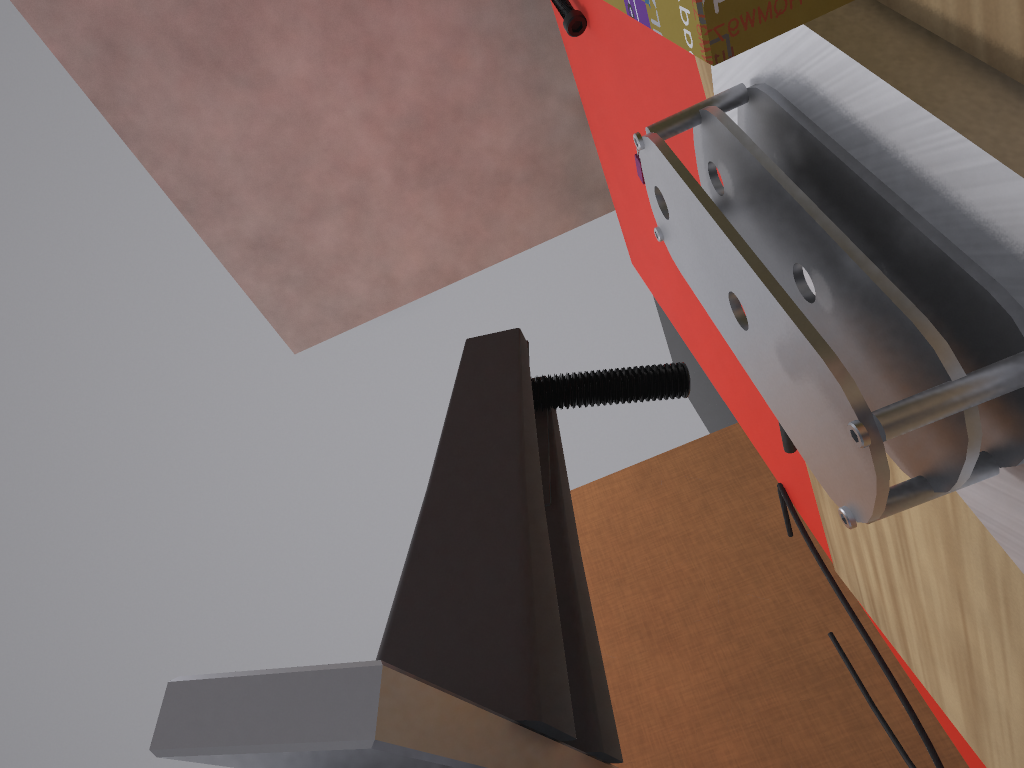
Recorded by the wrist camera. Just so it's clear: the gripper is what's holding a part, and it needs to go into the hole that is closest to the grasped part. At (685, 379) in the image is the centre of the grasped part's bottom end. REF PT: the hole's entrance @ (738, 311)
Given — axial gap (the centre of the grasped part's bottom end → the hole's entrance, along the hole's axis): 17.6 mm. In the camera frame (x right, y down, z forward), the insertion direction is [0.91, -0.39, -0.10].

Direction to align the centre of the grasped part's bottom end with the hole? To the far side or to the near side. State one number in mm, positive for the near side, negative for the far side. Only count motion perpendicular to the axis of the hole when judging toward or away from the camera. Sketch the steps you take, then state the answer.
Tip at (685, 379), hole at (738, 311)
Gap along the axis ≈ 17.6 mm
Pushed straight in, it lands at (764, 346)
Its miss has a component of 9.3 px to the near side
Scale that way ≈ 1.22 px/mm
Offset = 9.3 / 1.22 = 7.6 mm
=> -7.6

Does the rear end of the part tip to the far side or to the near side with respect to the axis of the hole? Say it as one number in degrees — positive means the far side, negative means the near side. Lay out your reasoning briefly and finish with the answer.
If it were straight, the part would be seen about 82° from end-on
It's seen about 74° from end-on
Its rear end leans 82 - 74 = 8° to the near side, so its tip points to the far side
=> -8

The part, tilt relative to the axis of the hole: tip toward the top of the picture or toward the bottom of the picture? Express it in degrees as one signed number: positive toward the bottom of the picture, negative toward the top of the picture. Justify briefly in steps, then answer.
Tip at (685, 379)
30 mm back along its center line: (544, 392)
If it were straight, that would be at (555, 434)
The difference has a component of 42.0 px toward the top of the picture
At about 4.68 px/mm, that's 42.0 / 4.68 = 9.0 mm
Its rear end leans asin(9.0 / 30) = 17° that way, so its tip points toward the bottom of the picture
=> 17
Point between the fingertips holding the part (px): (512, 364)
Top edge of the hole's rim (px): (729, 291)
